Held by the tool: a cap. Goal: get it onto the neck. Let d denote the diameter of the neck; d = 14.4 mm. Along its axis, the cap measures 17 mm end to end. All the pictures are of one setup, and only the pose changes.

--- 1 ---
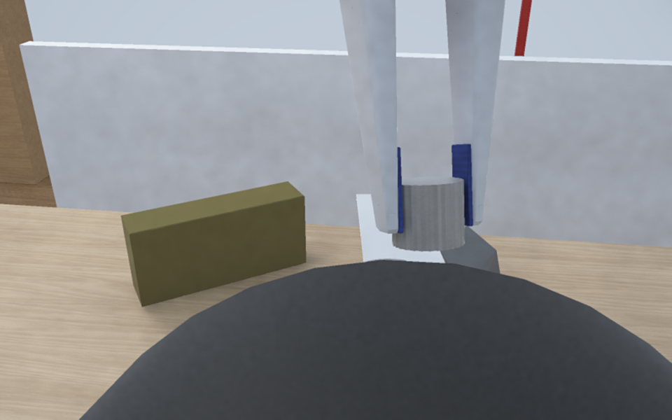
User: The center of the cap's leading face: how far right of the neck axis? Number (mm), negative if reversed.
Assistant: 12
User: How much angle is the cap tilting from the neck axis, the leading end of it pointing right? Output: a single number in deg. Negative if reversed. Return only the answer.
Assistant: -0.2
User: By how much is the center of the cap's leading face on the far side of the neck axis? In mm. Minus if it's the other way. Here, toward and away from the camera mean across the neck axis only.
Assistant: 5
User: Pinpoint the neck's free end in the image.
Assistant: (383, 263)
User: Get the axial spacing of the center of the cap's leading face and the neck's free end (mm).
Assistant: 4 mm

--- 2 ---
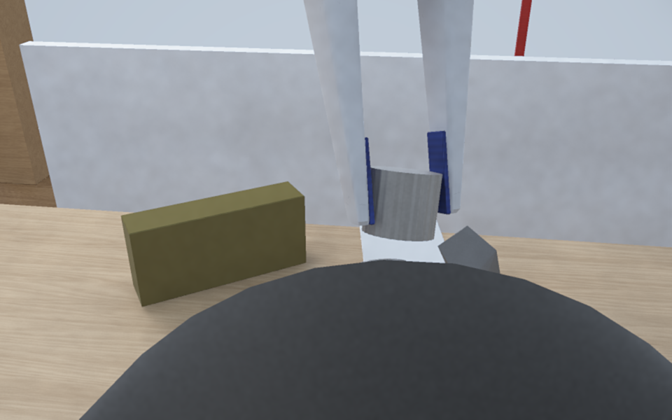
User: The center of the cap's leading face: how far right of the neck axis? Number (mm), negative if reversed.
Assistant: 4
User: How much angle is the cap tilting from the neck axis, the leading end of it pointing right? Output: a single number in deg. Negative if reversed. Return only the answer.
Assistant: -8.6
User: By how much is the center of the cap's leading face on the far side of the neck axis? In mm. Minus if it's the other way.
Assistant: 2
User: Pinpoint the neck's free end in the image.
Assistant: (383, 263)
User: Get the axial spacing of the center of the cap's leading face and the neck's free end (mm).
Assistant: 8 mm
